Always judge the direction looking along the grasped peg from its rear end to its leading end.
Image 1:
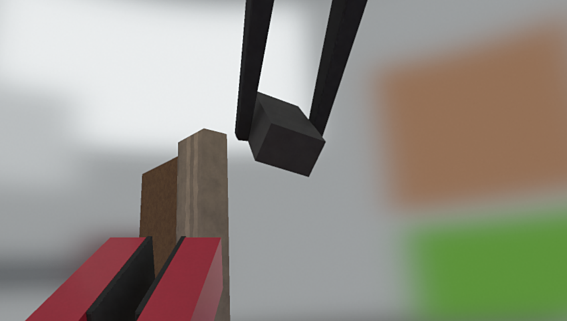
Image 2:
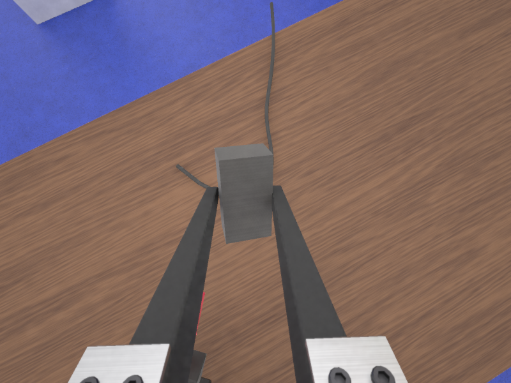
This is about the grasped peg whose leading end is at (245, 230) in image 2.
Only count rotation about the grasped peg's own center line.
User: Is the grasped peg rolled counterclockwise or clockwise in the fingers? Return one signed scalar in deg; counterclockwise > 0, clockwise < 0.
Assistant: 13

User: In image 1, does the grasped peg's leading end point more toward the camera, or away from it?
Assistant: Toward

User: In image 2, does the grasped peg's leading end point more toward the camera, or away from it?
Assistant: Away

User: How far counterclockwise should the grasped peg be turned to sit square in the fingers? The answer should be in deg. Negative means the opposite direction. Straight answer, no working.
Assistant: -13
